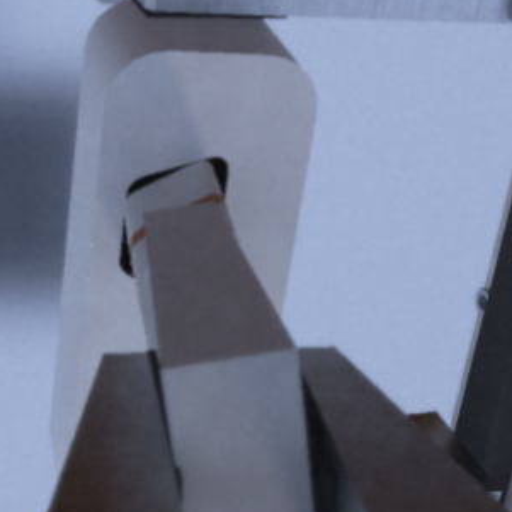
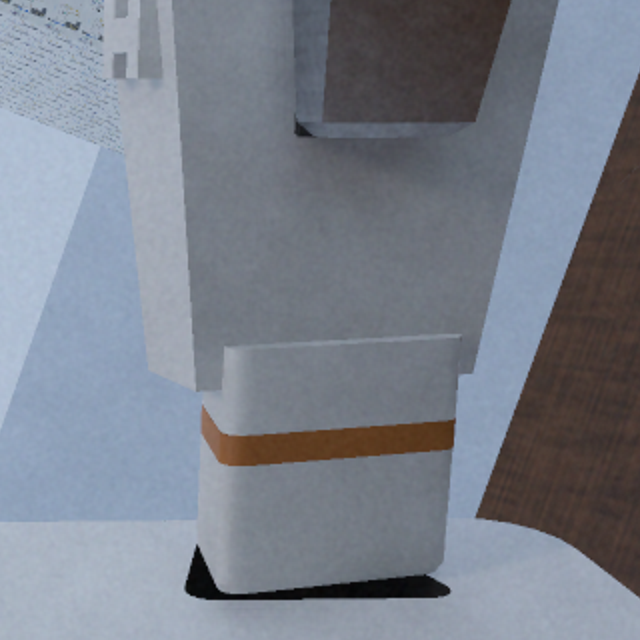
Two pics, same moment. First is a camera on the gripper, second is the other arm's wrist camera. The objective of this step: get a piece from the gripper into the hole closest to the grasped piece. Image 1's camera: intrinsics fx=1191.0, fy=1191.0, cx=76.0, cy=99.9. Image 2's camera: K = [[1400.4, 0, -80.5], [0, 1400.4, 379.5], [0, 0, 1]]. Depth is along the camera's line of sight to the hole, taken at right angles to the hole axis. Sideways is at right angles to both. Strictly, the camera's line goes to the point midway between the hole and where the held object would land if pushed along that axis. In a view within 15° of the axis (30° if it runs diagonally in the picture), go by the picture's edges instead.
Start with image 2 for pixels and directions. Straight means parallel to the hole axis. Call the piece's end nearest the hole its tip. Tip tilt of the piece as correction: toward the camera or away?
As correction, the tip should be tilted 3° away from the camera.

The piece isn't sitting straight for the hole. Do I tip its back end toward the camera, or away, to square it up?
Toward

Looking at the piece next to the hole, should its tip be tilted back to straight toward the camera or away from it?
Its tip should be tilted back away from the camera.

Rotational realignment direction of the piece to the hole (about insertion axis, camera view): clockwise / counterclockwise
clockwise

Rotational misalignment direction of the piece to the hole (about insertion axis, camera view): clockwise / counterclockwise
counterclockwise
